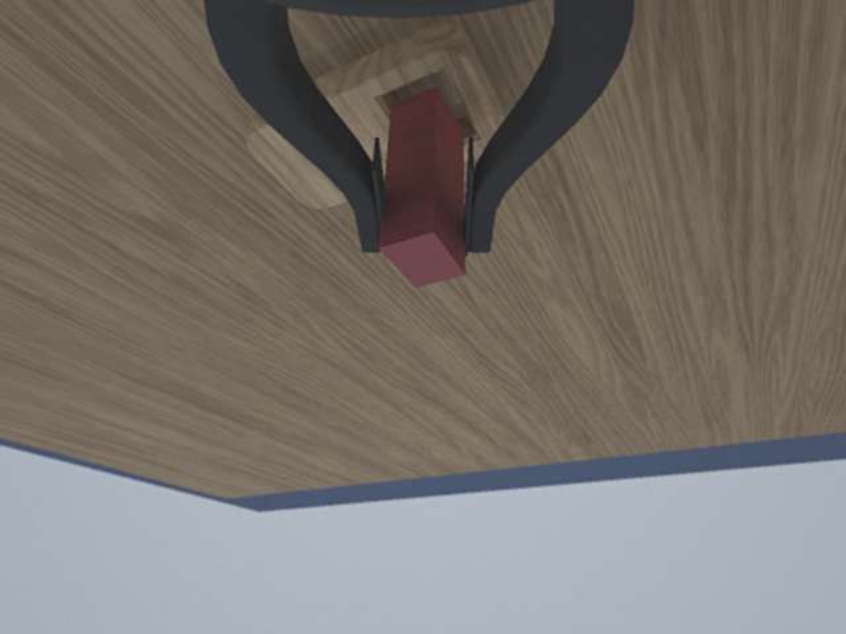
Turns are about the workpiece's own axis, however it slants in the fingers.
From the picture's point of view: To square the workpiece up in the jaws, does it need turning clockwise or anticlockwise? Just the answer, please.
clockwise

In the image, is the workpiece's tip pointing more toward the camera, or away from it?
away

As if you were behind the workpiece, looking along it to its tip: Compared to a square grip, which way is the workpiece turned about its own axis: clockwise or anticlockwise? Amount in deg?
25° anticlockwise

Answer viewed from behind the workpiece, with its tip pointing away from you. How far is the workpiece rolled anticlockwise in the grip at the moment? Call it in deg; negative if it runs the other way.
25
